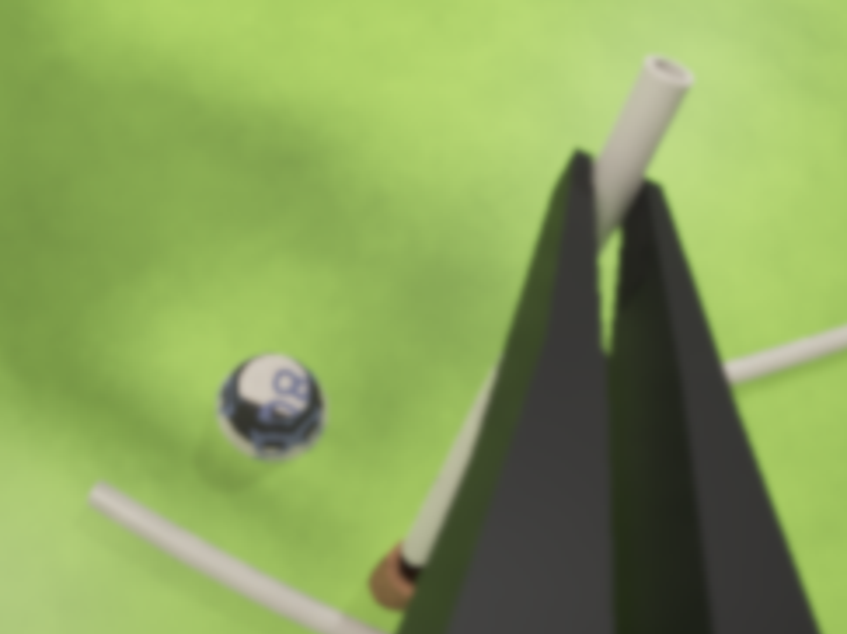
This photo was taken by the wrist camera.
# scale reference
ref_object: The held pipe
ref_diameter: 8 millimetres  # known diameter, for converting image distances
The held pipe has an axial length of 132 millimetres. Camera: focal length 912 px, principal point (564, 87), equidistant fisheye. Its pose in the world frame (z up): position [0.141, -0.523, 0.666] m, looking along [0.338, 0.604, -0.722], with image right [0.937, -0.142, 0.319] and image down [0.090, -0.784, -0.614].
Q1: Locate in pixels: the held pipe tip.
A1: (418, 550)
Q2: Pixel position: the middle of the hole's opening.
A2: (418, 566)
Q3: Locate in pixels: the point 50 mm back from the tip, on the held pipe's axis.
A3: (488, 422)
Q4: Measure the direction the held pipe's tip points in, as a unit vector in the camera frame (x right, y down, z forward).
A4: [-0.37, 0.83, 0.42]
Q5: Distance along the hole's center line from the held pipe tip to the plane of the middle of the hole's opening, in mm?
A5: Unclear when looking along the axis: about 0 to 15 mm. A side view would help.
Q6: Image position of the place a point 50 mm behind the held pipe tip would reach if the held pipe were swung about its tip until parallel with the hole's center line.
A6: (467, 504)
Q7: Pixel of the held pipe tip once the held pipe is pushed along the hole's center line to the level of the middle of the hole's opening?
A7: (416, 552)
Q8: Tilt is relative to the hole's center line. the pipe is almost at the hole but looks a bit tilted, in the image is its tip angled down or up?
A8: its tip is angled down.
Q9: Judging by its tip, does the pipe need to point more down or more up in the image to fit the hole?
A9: up
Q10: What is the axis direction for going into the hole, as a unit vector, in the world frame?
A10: [0.00, 0.00, -1.00]
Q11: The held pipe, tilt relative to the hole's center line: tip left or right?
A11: Left
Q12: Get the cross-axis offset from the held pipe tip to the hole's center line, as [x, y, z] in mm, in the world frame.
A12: [0.1, -3.4, 0.0]
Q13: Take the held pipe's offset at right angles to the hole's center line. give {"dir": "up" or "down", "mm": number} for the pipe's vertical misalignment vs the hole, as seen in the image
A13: {"dir": "up", "mm": 3.4}
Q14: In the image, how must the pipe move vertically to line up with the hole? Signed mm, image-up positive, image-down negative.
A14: -3.4 mm
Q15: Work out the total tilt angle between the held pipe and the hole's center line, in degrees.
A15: 22 degrees
